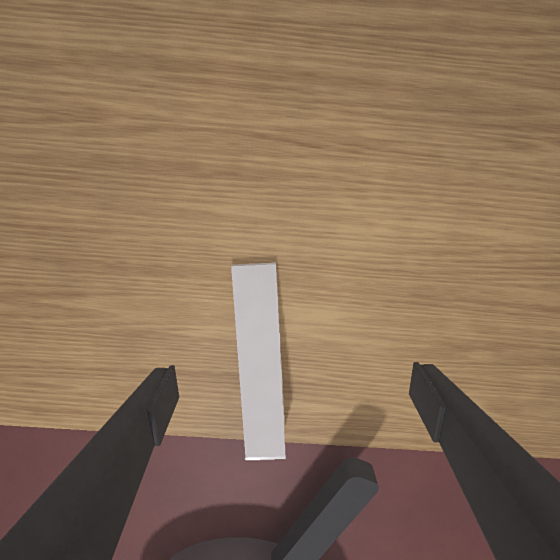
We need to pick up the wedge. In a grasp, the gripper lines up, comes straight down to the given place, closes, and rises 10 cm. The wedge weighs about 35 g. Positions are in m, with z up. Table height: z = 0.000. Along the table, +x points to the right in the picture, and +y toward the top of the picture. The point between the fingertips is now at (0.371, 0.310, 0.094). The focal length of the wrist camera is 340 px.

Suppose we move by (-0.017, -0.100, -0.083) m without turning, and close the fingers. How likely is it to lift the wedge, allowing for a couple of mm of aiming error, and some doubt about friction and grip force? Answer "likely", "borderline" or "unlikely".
likely

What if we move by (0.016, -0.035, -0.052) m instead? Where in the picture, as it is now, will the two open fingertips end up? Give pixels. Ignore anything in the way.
(249, 370) and (394, 369)

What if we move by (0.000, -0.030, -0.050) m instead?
(214, 364) and (362, 362)

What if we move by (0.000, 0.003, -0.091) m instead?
(224, 267) and (350, 265)
